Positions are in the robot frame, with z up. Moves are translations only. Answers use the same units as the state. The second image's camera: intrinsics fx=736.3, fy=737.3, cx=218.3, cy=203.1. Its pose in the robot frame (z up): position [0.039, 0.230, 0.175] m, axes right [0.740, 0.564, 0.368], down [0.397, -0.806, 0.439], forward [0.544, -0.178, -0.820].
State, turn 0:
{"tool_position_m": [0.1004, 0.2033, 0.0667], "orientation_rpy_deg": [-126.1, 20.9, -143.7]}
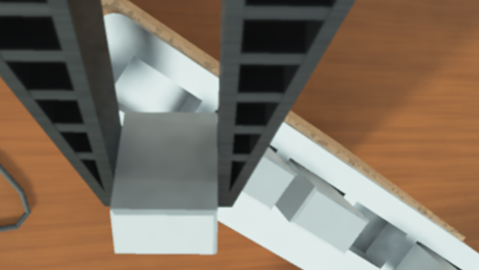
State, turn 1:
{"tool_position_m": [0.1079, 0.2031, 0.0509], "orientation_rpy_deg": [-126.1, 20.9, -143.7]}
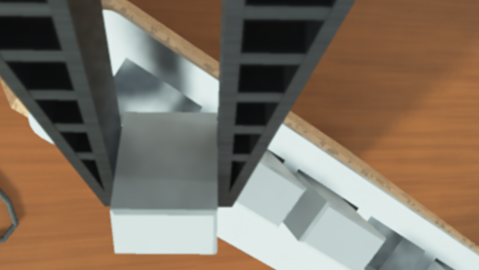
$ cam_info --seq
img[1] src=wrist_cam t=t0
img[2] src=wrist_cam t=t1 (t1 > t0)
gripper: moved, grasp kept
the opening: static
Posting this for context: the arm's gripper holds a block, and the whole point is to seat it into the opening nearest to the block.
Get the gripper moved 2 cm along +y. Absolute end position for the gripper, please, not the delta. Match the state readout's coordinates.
[0.1079, 0.2231, 0.0509]

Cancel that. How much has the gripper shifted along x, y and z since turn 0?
[0.0075, -0.0002, -0.0158]

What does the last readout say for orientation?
[-126.1, 20.9, -143.7]

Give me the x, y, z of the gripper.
[0.1079, 0.2031, 0.0509]

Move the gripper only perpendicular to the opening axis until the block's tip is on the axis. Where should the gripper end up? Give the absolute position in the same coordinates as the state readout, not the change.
[0.1049, 0.2033, 0.0504]
